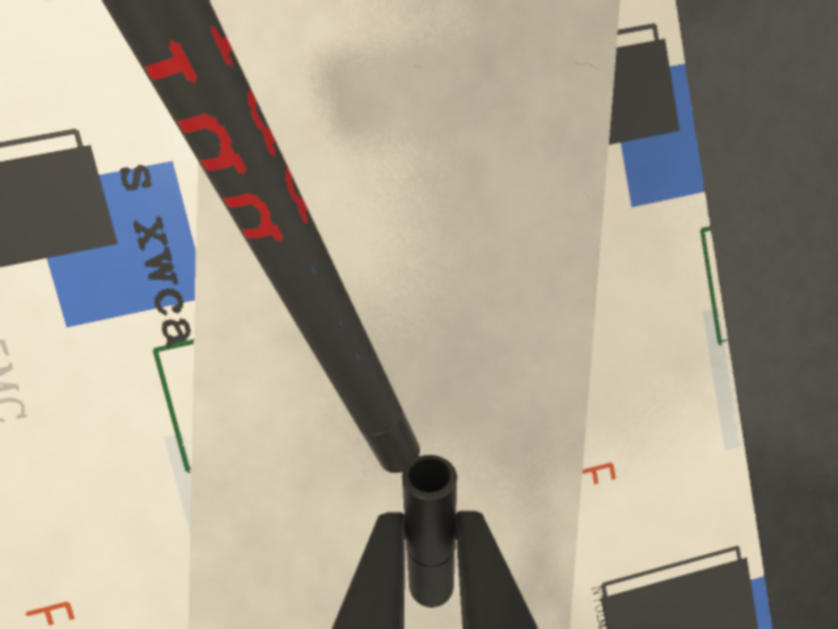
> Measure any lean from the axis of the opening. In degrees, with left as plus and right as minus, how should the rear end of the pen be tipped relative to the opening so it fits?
-14°

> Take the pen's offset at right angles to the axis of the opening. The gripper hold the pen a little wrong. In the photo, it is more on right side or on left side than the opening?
Left side

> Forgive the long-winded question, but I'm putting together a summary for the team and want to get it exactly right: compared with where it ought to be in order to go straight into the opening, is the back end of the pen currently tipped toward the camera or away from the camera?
Toward

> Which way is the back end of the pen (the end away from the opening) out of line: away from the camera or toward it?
Toward it

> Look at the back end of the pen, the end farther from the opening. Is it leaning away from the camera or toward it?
Toward it

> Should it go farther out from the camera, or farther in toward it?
Farther out from the camera, 6 mm.

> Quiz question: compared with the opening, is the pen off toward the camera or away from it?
Toward it

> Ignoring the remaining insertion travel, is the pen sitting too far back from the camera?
No.
